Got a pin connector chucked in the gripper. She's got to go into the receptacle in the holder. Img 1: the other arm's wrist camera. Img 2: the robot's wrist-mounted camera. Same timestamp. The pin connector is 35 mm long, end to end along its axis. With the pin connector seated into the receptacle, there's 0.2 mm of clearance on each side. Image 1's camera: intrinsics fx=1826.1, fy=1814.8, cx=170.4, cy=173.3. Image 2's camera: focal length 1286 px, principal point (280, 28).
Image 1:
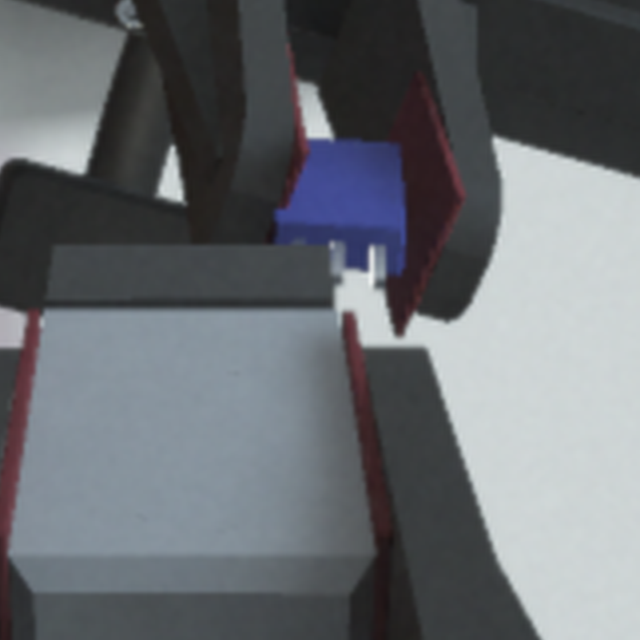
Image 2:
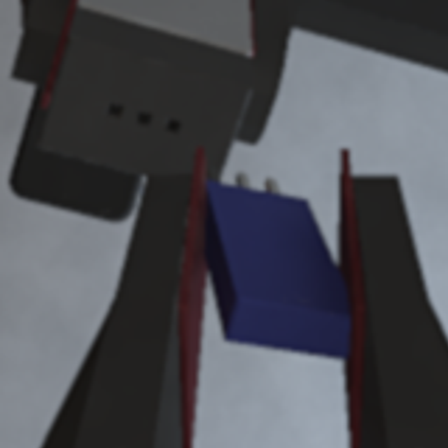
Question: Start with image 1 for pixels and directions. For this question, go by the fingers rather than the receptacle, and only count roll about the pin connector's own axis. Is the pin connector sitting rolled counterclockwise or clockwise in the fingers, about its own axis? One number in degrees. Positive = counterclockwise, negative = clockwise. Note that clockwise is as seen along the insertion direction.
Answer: -15
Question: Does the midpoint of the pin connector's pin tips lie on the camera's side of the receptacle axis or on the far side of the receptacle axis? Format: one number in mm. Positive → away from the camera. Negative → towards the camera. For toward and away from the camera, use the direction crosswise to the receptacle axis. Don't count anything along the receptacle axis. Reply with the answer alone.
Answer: -1
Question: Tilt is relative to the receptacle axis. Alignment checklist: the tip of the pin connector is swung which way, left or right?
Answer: left
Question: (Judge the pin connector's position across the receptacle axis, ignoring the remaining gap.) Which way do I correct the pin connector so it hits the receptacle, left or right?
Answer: left
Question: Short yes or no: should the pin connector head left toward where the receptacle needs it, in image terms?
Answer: Yes
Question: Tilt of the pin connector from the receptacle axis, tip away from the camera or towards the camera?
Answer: Towards
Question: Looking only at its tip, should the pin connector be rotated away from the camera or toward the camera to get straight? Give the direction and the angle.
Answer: Away from the camera, 8°
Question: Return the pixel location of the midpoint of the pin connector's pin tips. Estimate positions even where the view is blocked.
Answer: (337, 281)
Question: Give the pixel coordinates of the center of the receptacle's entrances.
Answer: (191, 323)
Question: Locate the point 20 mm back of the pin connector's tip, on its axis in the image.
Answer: (339, 206)
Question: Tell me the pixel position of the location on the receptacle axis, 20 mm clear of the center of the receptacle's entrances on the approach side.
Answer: (191, 216)
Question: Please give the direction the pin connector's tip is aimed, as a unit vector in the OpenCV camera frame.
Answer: [-0.10, 0.30, -0.95]
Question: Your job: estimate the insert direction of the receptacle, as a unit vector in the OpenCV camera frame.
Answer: [-0.01, 0.42, -0.91]
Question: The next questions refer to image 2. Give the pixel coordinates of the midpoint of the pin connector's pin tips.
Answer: (240, 176)
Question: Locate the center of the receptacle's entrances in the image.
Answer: (143, 118)
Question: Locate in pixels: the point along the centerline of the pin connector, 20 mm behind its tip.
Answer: (267, 255)
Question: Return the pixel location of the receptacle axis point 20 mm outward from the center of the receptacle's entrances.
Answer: (132, 205)
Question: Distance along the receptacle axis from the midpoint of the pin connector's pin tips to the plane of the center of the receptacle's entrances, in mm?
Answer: 5 mm
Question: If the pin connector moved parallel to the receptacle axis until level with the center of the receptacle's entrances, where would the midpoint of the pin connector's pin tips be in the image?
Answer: (240, 158)
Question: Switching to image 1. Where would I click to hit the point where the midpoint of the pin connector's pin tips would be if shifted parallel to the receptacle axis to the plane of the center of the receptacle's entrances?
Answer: (341, 307)
